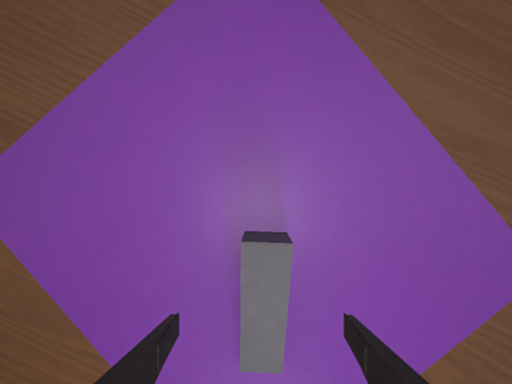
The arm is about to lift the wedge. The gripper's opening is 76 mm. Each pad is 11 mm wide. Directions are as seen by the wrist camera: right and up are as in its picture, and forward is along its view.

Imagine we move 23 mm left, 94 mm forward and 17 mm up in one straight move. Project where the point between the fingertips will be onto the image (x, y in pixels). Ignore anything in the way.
[229, 247]

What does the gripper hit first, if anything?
The wedge

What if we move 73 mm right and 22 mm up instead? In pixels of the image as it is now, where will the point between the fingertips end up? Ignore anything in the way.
[418, 277]

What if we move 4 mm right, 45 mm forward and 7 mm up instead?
[265, 279]
